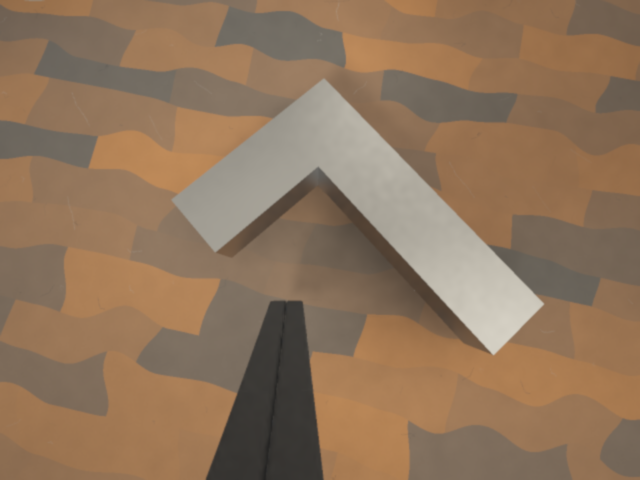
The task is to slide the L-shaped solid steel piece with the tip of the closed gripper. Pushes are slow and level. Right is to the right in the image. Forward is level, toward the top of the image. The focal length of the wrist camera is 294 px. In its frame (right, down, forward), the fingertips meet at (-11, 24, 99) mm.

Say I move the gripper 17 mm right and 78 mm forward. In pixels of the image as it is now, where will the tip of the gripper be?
(336, 99)

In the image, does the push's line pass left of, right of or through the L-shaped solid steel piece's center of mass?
Left of it

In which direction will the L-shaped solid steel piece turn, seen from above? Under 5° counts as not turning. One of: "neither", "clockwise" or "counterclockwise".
clockwise

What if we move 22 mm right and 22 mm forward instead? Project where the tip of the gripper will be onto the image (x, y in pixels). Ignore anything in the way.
(350, 247)

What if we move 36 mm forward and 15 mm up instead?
(285, 196)

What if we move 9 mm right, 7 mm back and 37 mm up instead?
(310, 359)
